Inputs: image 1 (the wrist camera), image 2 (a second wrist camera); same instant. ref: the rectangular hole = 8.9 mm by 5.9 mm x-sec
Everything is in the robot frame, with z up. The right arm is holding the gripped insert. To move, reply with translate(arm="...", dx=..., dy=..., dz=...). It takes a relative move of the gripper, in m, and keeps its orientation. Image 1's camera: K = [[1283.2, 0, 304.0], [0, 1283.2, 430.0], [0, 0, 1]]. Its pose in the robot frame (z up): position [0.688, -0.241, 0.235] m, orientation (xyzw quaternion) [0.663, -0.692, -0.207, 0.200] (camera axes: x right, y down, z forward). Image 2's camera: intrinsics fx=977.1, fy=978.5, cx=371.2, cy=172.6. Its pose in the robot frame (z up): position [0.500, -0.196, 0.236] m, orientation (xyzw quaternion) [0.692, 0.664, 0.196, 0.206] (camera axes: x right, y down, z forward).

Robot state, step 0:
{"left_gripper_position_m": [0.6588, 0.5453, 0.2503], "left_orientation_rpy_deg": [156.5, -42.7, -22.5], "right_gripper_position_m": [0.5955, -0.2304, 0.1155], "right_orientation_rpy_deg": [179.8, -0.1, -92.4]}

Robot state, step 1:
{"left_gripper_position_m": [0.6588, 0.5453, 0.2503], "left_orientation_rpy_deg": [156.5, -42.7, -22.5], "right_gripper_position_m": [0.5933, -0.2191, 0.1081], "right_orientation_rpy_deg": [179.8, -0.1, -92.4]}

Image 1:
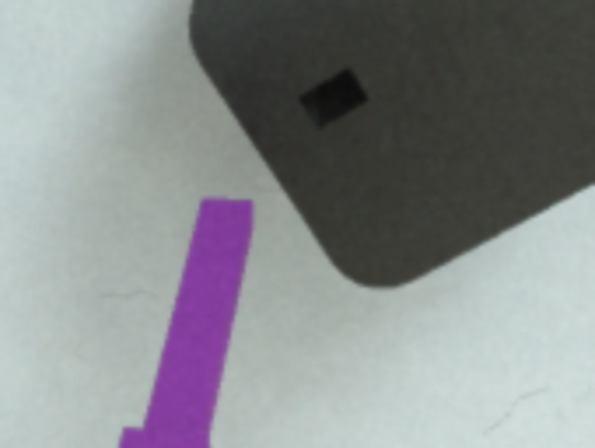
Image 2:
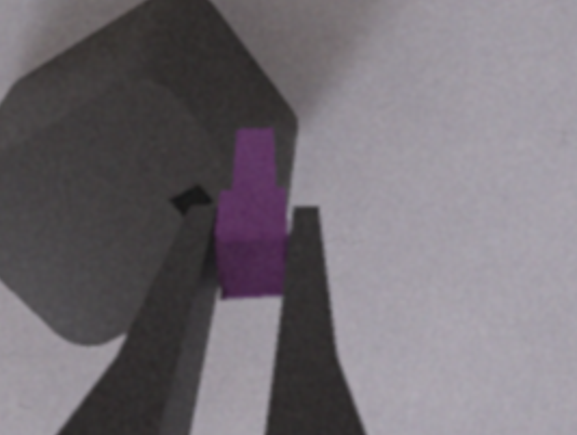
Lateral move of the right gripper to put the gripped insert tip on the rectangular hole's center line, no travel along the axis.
translate(arm="right", dx=0.0165, dy=-0.0167, dz=0.0000)
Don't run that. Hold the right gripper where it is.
translate(arm="right", dx=0.0000, dy=0.0000, dz=0.0000)
